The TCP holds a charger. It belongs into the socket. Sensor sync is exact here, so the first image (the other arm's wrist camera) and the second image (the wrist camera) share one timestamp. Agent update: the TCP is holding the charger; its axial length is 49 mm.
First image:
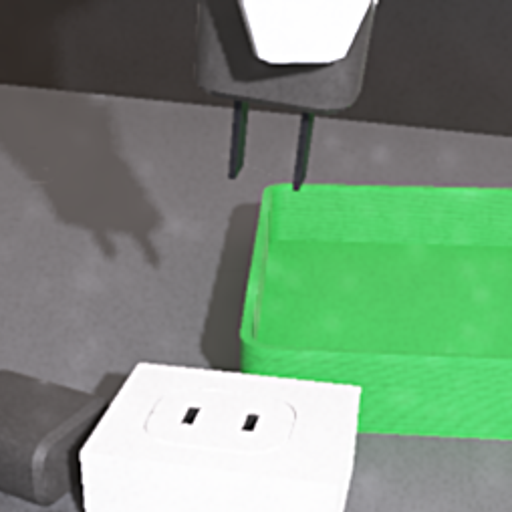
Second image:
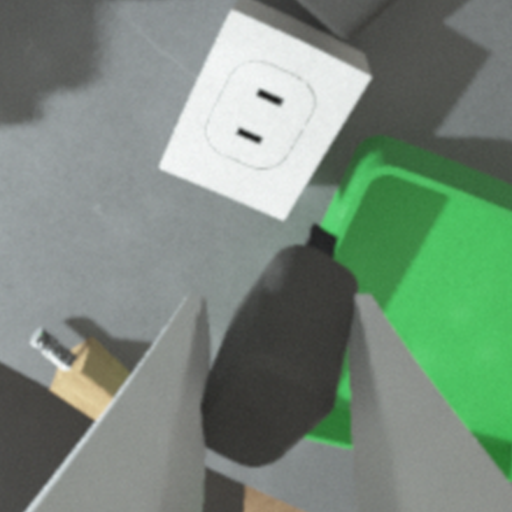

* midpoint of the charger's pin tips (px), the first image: (267, 179)
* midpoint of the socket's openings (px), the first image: (220, 419)
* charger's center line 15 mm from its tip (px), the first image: (275, 103)
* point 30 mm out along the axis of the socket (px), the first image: (221, 282)
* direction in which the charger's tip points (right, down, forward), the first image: [-0.04, 0.72, 0.69]
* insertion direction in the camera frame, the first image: [0.01, 0.83, 0.55]
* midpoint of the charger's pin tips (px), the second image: (310, 250)
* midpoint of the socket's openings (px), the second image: (259, 116)
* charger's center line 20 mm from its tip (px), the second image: (291, 309)
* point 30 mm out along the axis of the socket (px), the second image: (251, 168)
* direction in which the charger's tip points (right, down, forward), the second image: [0.22, -0.69, 0.69]
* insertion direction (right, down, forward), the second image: [0.04, -0.69, 0.72]
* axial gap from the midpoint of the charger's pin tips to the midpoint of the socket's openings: 45 mm
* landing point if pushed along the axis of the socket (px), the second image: (309, 158)
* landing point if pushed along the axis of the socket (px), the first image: (259, 382)
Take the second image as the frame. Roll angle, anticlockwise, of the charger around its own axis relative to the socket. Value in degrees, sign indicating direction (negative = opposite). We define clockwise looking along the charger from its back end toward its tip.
-3
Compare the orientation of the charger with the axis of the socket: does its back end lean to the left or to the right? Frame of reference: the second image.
left
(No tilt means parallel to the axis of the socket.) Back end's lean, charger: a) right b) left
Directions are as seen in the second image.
b
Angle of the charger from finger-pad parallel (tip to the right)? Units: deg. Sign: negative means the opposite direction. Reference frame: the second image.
13
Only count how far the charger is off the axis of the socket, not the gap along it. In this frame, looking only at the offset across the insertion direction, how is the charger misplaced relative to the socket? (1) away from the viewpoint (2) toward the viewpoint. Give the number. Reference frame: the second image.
1
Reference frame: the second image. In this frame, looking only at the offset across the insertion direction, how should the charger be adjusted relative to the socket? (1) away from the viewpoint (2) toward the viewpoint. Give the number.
2
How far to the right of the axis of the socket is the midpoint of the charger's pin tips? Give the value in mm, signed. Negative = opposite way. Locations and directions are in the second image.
14
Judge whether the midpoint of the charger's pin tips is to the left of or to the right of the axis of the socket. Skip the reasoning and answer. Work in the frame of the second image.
right
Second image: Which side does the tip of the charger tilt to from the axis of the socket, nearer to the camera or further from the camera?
nearer
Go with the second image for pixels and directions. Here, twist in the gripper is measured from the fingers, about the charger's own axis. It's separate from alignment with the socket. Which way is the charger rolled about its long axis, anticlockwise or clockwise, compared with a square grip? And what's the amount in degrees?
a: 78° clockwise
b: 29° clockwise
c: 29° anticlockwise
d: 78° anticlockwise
b
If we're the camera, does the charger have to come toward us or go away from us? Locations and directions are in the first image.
toward us
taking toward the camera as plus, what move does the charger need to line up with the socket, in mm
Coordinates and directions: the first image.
+16 mm
